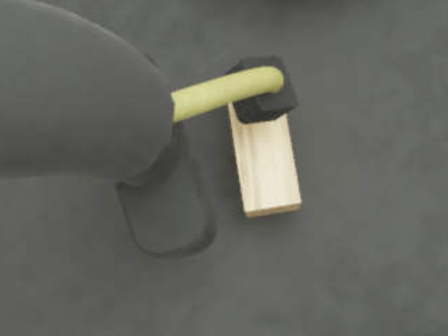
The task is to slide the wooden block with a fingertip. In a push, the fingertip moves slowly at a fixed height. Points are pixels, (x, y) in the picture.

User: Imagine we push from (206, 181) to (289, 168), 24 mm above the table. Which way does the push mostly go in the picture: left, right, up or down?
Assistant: right

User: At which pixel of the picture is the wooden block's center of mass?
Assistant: (262, 144)

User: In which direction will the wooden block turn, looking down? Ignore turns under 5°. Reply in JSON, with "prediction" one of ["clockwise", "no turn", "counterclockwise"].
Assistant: {"prediction": "counterclockwise"}
